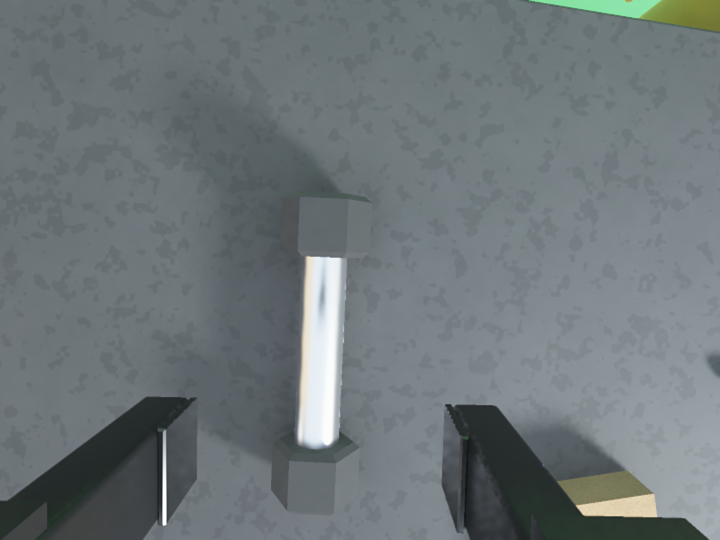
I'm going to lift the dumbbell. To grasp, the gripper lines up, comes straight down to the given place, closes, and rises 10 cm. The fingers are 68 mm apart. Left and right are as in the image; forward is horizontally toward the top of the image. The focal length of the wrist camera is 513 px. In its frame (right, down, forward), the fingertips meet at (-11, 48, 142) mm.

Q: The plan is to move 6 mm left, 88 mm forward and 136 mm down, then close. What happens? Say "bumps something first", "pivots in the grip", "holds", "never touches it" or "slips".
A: slips

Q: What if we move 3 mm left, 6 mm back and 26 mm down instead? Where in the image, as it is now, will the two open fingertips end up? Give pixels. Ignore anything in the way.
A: (213, 424) and (420, 429)

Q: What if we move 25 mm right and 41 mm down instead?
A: (303, 393) and (493, 397)
